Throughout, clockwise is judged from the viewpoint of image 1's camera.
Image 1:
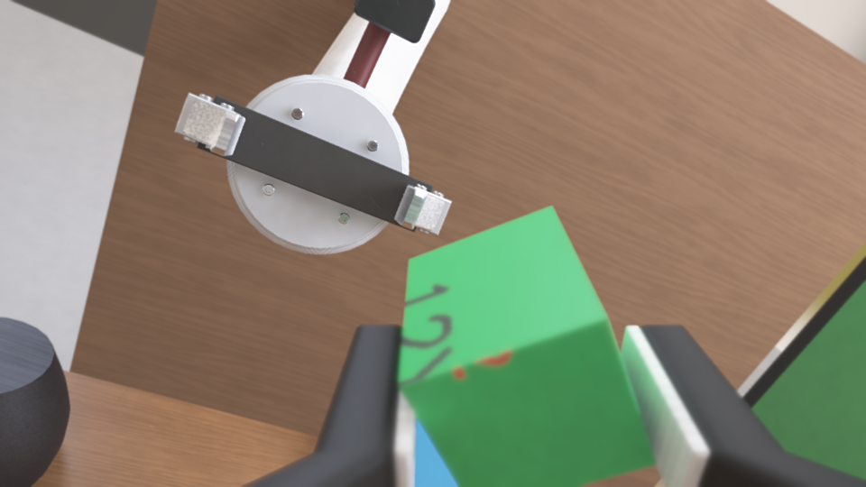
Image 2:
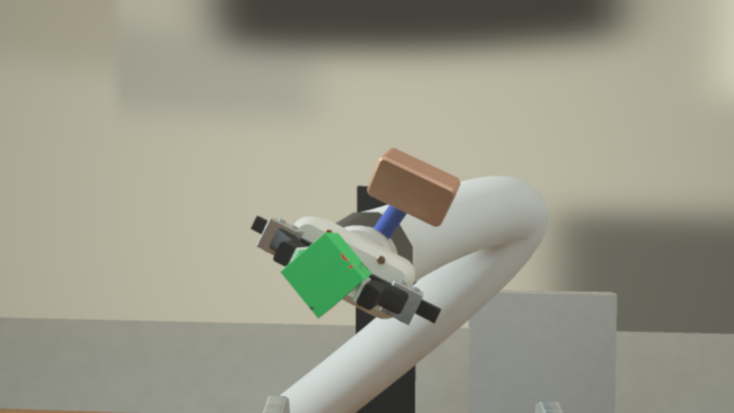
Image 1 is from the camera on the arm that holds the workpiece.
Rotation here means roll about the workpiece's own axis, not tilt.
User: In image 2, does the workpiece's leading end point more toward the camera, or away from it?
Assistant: toward
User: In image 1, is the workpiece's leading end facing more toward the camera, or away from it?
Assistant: away
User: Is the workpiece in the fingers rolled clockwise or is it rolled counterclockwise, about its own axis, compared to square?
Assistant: counterclockwise
